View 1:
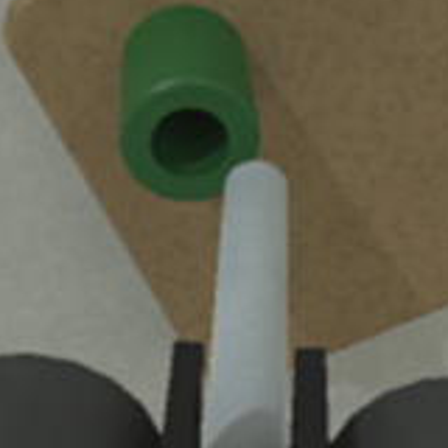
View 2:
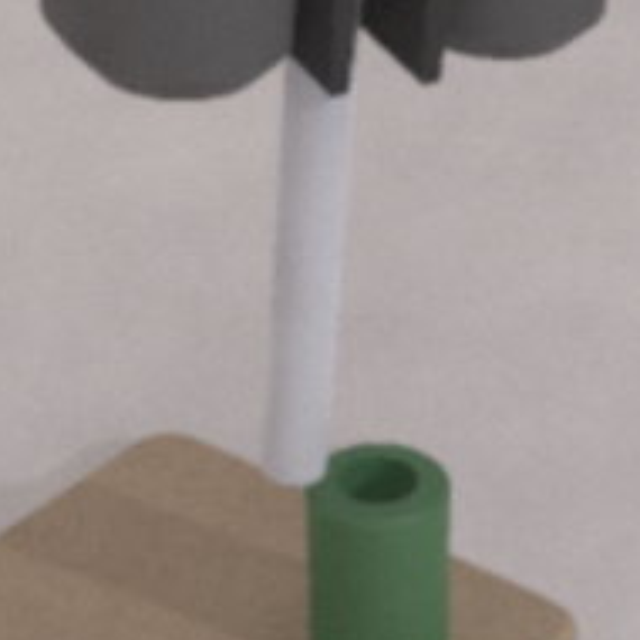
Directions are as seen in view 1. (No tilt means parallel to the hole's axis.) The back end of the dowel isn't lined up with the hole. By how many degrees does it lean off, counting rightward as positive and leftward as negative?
-5°
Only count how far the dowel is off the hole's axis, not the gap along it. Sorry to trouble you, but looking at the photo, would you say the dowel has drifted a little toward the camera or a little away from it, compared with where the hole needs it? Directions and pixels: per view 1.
away
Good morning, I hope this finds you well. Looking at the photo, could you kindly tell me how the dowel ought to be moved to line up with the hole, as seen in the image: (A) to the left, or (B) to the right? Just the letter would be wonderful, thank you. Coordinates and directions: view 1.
A
